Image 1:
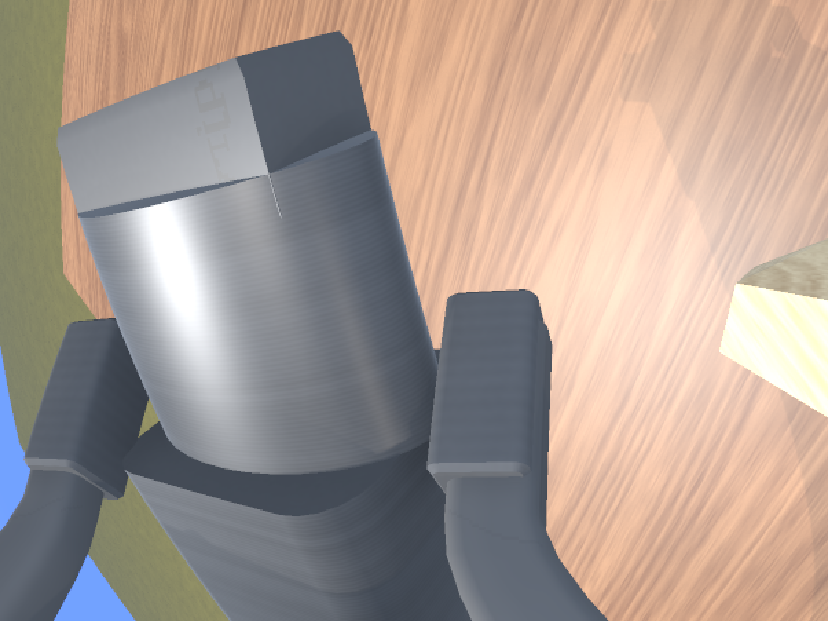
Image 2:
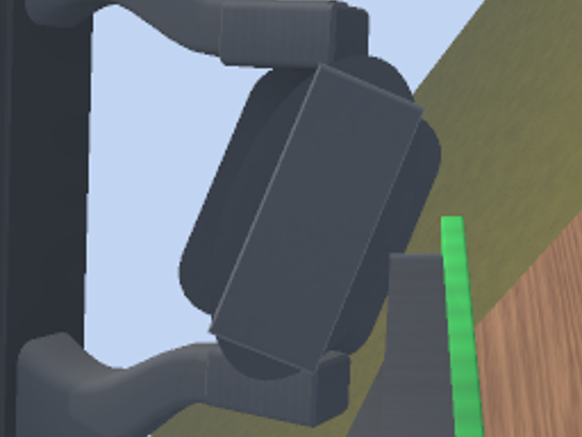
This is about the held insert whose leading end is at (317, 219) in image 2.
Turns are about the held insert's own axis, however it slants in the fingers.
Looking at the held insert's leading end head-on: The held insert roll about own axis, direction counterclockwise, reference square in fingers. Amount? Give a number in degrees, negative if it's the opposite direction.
-19.8
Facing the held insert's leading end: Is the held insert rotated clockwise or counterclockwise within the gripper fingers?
clockwise
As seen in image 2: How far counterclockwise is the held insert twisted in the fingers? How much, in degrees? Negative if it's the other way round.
-19.8
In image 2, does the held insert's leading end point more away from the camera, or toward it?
toward
